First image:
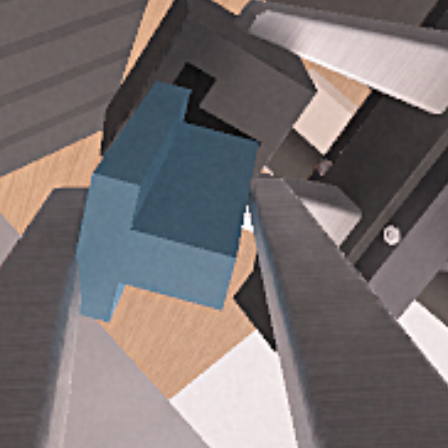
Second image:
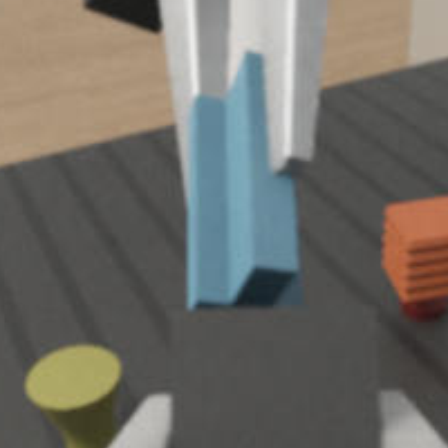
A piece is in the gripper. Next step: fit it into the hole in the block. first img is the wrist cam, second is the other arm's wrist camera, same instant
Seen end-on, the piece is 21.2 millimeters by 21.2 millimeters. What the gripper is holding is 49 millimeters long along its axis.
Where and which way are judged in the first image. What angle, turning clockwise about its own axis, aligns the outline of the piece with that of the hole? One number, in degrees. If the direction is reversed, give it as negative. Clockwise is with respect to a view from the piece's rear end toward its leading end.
19
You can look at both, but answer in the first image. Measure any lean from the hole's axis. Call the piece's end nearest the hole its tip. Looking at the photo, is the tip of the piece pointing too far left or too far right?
It's pointing too far right.
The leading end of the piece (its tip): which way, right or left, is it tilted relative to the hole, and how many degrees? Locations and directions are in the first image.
Right, 10°
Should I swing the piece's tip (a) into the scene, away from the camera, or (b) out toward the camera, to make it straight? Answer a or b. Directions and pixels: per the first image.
b
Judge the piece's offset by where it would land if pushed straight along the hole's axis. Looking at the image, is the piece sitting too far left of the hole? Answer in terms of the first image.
Yes
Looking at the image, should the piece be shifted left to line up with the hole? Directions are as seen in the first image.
No
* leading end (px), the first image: [199, 147]
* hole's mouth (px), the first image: [204, 133]
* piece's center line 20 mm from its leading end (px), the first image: [184, 186]
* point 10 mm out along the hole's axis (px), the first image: [207, 155]
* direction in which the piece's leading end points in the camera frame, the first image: [0.11, -0.32, 0.94]
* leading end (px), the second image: [257, 296]
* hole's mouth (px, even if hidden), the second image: [262, 327]
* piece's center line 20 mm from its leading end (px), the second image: [254, 205]
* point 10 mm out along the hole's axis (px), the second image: [261, 275]
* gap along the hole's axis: 6.2 mm
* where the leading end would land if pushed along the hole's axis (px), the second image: [258, 329]
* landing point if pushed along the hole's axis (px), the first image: [197, 135]
